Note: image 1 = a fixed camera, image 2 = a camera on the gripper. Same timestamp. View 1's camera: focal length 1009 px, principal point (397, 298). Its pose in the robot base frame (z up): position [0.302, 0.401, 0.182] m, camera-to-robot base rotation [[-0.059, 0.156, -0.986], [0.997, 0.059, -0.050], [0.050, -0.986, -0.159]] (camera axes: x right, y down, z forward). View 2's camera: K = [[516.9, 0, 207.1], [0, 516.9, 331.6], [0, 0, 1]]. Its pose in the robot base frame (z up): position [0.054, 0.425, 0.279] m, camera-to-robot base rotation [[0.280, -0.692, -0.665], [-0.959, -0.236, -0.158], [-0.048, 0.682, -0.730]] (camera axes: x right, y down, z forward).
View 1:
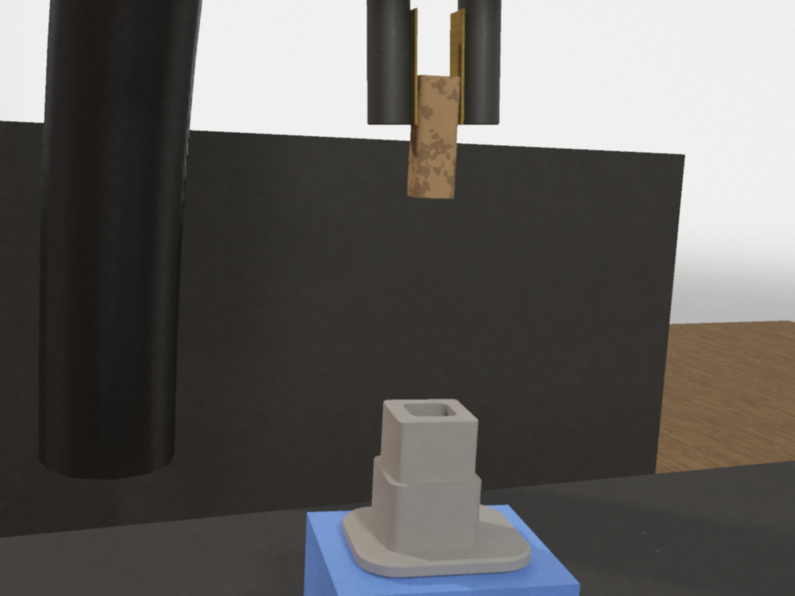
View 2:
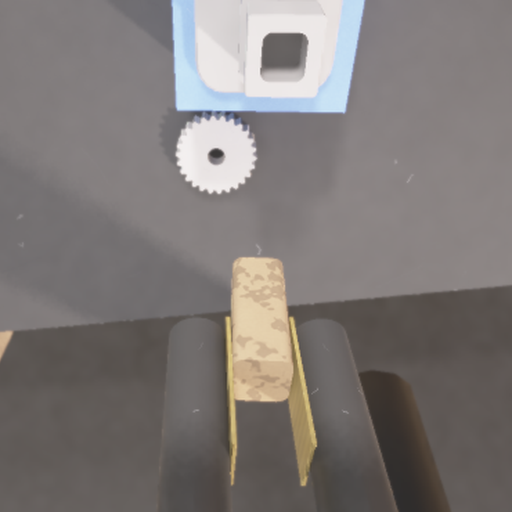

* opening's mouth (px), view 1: (429, 409)
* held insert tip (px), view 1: (430, 196)
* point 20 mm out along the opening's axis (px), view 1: (433, 343)
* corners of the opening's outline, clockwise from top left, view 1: (401, 403), (446, 403), (459, 415), (412, 416)
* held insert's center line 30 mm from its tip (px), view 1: (435, 102)
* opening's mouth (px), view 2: (283, 58)
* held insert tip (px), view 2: (256, 278)
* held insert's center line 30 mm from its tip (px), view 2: (259, 355)
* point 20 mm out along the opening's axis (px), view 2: (288, 79)
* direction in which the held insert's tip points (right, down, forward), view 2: [0.04, -0.68, 0.73]
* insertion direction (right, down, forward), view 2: [0.05, -0.68, 0.73]
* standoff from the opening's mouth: 60 mm
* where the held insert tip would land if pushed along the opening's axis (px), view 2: (253, 177)
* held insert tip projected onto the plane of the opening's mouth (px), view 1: (420, 377)
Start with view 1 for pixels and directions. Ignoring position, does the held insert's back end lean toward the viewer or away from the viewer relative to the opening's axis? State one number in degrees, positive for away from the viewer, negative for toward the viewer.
-0.2
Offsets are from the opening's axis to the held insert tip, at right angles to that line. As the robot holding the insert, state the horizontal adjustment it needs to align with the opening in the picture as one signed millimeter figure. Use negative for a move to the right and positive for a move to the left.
-4 mm
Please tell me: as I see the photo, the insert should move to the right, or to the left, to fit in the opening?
To the right
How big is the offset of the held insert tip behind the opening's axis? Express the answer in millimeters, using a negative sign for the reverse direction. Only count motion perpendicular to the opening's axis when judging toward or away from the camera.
+40
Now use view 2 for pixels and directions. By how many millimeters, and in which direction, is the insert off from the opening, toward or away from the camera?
38 mm away from the camera
